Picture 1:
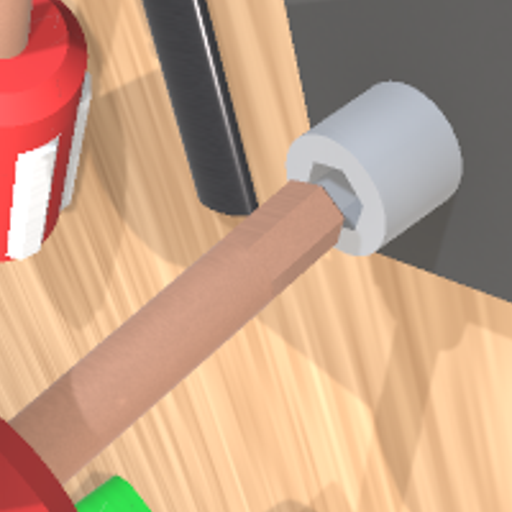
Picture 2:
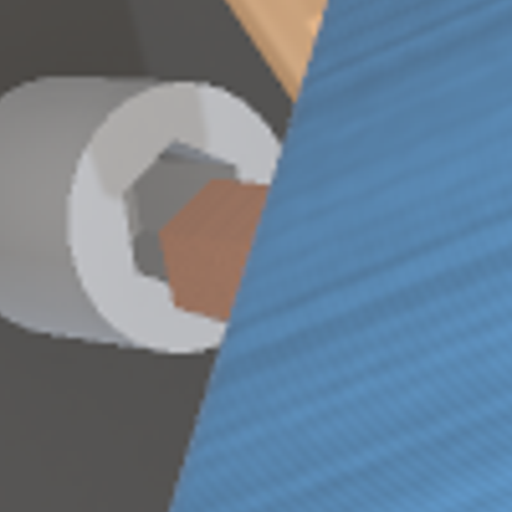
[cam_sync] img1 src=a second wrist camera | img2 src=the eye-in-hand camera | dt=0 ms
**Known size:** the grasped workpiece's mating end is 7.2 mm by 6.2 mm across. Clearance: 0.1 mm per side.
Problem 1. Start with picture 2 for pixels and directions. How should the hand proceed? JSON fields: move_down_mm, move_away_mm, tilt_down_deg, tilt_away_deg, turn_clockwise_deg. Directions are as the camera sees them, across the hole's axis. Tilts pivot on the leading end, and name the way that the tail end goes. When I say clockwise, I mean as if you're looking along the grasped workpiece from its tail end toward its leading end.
{"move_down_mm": -1.4, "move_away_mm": 0.2, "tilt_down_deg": -1, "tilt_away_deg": 5, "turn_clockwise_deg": 2}
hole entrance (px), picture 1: (334, 196)
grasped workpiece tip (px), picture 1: (317, 208)
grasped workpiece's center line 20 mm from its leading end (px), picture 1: (164, 341)
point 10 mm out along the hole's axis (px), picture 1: (253, 253)
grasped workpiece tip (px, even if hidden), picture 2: (220, 252)
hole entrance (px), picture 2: (187, 218)
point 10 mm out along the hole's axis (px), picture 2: (324, 232)
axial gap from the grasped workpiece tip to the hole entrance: 3.0 mm
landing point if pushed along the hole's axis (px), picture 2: (181, 248)
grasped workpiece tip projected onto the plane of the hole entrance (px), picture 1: (341, 191)
